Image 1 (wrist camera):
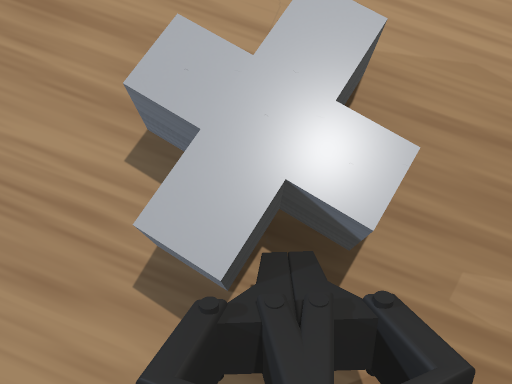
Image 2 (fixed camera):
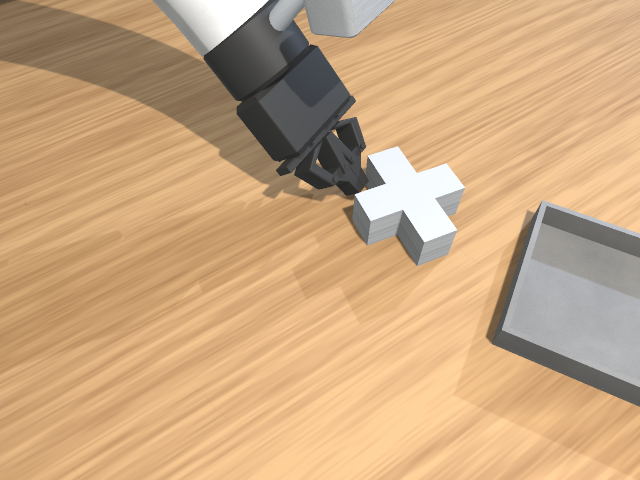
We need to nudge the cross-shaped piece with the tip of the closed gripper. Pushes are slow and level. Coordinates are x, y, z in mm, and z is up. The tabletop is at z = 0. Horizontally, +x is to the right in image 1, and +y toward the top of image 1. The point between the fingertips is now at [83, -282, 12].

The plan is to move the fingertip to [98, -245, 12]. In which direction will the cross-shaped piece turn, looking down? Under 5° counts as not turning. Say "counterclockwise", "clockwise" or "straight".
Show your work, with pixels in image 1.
The push goes from [287, 275] to [334, 154].
In image 1, it goes mostly up.
The center of mass is at [267, 137]. Projected to the push's height, it's at [266, 142].
The push's line passes right of the center of mass.
Pushing up, right of the center of mass, turns it counterclockwise.
Answer: counterclockwise
